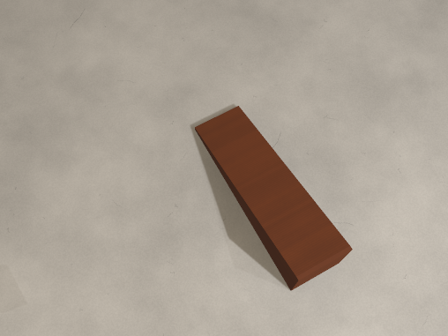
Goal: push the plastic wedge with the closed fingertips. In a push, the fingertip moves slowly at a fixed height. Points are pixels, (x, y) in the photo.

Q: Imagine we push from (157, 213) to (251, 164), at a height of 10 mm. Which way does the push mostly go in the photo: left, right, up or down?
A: right

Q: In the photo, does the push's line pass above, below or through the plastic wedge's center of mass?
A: Above it

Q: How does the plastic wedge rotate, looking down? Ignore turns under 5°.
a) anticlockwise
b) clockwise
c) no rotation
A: b
